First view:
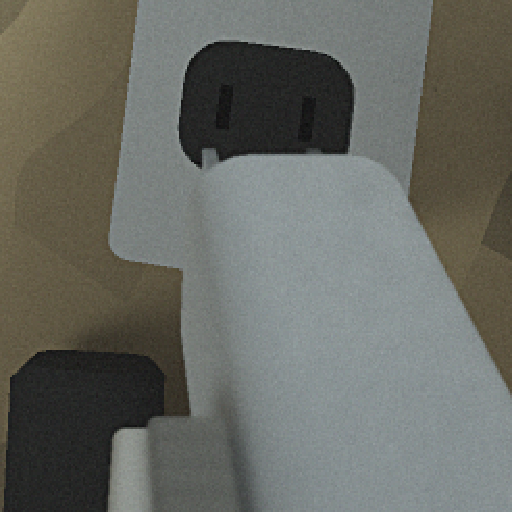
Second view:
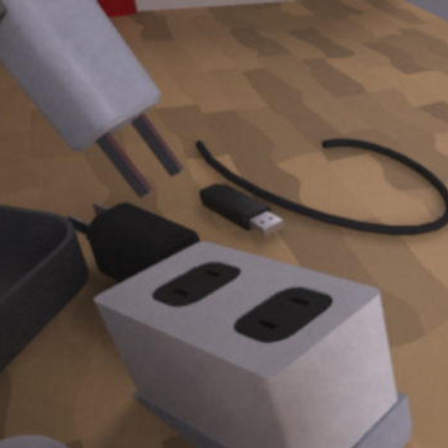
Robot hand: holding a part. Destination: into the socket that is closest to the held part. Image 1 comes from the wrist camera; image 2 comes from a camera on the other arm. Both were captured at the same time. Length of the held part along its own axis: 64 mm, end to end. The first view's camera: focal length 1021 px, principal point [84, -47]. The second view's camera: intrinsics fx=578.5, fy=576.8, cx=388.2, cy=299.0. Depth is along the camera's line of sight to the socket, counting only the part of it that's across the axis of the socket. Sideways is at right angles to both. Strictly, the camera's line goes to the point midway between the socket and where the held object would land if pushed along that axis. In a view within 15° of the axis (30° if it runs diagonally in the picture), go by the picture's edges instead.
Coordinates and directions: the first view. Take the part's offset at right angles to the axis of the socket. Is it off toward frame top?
No

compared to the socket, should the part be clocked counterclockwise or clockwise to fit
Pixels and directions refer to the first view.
clockwise

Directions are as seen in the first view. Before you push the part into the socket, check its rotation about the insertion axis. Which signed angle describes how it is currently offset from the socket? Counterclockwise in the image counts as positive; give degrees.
+5.9°

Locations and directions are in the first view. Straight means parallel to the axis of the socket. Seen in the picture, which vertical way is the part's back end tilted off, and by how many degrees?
Down, 20.7°

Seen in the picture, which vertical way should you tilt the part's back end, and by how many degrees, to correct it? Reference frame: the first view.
Up, 20.7°

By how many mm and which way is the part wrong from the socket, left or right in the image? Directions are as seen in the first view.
2.2 mm left

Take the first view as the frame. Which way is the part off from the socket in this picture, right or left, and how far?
Left, 2.2 mm

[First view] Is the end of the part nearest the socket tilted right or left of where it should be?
left
